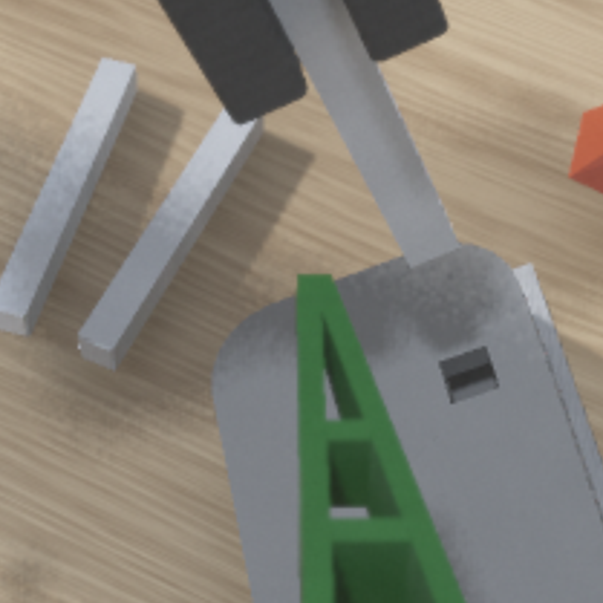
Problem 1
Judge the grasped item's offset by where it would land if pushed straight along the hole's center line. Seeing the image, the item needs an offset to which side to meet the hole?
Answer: The left

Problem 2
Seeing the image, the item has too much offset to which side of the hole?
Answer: The right
